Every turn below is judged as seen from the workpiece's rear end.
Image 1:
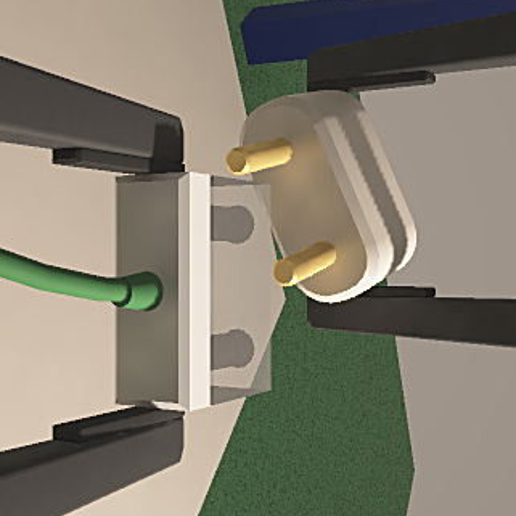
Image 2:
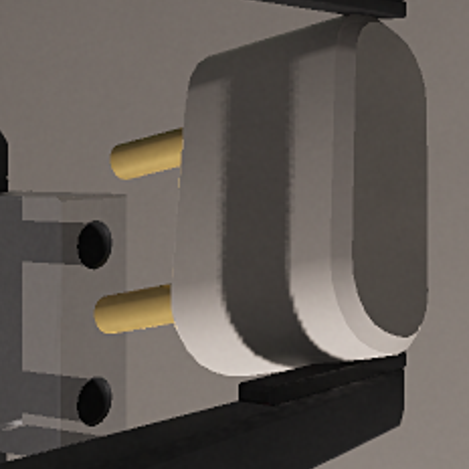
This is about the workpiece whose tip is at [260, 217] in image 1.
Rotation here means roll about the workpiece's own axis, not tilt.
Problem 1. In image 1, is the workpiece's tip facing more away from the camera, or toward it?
toward

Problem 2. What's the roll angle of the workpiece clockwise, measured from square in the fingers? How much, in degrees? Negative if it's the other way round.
19.7
